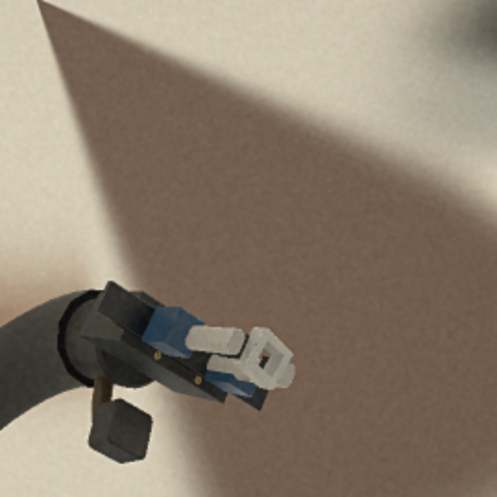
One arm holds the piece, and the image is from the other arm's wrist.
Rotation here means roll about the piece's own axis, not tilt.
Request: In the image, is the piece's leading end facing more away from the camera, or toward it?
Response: Toward
